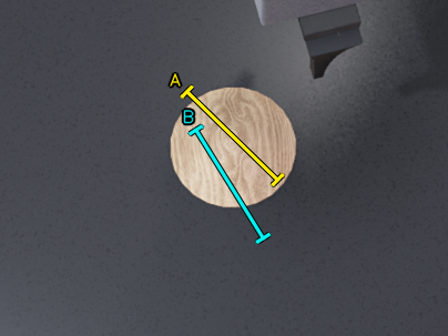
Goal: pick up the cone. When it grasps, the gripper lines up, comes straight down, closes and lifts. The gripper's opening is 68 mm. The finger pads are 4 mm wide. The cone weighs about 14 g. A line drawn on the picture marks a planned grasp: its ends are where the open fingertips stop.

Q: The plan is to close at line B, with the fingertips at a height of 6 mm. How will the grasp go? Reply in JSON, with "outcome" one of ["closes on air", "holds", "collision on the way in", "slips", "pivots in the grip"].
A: {"outcome": "collision on the way in"}
